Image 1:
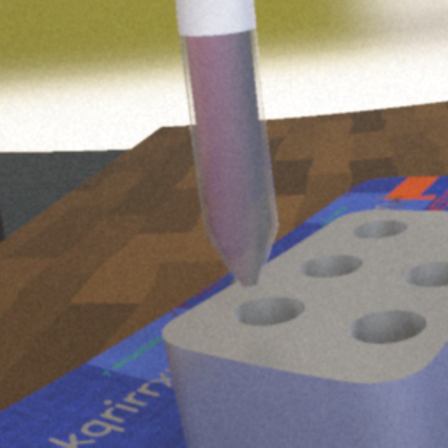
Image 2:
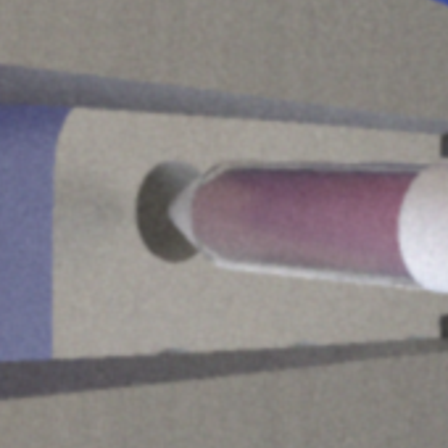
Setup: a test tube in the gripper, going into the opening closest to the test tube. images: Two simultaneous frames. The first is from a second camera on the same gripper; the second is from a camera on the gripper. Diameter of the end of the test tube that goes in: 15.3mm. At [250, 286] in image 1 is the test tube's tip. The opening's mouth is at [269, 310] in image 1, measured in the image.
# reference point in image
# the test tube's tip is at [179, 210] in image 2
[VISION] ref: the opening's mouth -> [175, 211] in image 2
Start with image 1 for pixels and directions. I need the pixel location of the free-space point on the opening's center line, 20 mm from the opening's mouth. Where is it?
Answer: [256, 228]
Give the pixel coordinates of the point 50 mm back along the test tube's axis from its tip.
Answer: [220, 60]
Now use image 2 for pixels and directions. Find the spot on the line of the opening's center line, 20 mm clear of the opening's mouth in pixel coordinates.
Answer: [257, 210]
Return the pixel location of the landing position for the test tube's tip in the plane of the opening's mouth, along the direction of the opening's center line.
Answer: [146, 211]
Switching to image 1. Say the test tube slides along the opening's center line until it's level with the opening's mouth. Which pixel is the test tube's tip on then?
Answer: [255, 320]
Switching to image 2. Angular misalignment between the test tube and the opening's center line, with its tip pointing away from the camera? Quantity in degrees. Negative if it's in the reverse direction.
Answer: 3
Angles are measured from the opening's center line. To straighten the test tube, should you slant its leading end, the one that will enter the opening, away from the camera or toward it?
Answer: toward
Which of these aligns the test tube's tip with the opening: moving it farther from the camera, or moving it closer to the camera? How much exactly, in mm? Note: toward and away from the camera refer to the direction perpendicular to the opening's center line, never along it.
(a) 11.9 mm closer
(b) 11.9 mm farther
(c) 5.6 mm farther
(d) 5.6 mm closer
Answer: c
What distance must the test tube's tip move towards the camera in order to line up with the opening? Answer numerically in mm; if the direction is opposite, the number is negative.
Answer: -5.6
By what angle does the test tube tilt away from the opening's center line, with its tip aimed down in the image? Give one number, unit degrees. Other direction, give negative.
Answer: -2
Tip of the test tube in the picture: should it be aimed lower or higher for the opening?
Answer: lower
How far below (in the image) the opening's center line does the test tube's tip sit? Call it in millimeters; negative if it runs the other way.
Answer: -0.1
